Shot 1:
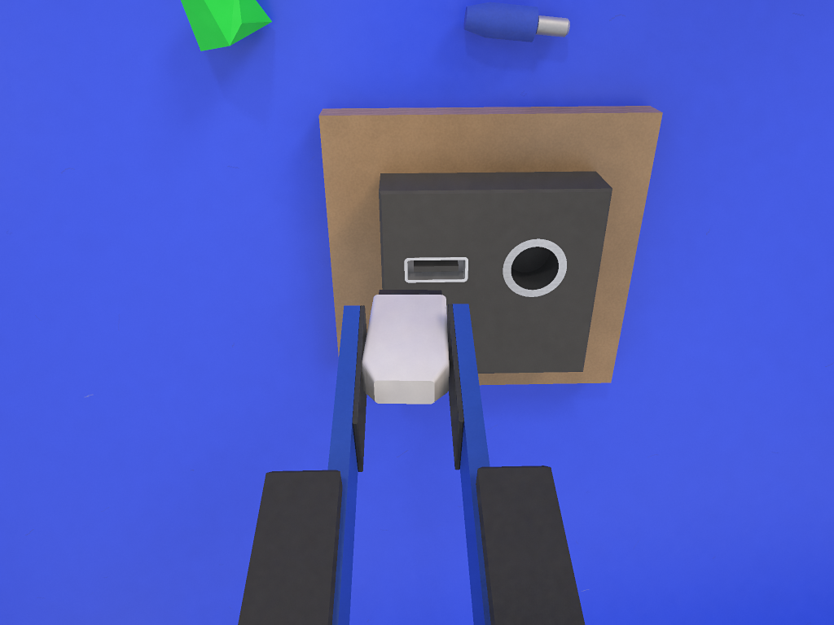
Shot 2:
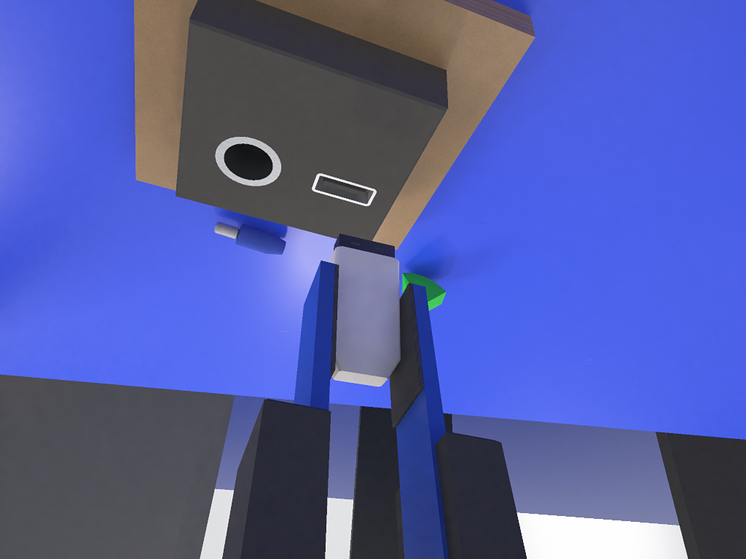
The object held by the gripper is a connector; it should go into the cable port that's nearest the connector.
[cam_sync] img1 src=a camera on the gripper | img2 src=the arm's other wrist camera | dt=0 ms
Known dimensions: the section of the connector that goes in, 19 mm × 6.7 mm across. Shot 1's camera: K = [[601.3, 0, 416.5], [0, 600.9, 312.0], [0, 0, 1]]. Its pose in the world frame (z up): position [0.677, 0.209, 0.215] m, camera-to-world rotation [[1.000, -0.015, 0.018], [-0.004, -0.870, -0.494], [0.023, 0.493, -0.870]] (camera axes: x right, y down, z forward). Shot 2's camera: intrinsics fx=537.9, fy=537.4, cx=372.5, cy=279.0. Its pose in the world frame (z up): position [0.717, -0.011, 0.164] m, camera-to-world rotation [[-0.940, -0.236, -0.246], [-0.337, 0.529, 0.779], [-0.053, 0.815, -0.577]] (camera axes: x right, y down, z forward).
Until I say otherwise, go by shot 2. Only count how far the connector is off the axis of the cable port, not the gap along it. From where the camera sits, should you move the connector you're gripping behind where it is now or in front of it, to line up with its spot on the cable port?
In front
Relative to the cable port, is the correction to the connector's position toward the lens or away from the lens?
Toward the lens
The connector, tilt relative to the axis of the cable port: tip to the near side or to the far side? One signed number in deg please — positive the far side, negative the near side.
-1
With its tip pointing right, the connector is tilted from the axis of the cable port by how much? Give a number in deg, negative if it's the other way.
-2
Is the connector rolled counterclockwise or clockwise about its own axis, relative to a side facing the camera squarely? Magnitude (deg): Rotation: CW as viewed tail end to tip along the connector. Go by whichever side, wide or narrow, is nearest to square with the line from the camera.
18 degrees clockwise
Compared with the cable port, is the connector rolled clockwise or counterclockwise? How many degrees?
0 degrees
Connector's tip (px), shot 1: (410, 299)
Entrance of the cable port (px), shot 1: (436, 270)
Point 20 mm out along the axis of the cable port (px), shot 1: (439, 297)
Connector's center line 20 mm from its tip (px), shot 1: (408, 332)
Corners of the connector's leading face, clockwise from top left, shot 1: (379, 289), (441, 289), (441, 309), (380, 308)
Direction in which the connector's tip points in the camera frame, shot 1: [0.02, -0.49, 0.87]
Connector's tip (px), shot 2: (364, 245)
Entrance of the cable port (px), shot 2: (344, 190)
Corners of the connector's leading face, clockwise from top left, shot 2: (339, 232), (394, 245), (387, 257), (333, 244)
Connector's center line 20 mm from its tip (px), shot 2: (362, 296)
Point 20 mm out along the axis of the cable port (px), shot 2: (339, 234)
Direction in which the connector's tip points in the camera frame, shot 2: [0.01, -0.83, 0.56]
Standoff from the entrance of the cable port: 21 mm
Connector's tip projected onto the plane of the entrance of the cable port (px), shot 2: (368, 198)
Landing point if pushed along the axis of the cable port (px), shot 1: (409, 269)
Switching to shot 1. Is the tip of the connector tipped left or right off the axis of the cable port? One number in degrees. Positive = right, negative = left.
3
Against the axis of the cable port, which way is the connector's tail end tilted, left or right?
Left
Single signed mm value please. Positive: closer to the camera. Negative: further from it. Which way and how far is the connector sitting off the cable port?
1
